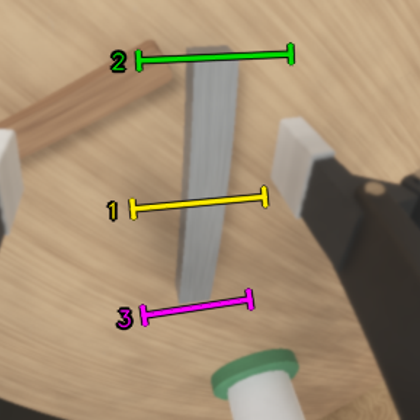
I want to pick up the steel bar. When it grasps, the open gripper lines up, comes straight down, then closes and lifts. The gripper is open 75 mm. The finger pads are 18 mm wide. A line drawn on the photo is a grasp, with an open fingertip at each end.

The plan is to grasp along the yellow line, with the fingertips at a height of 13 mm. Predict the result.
It's held firmly, and lifts cleanly.
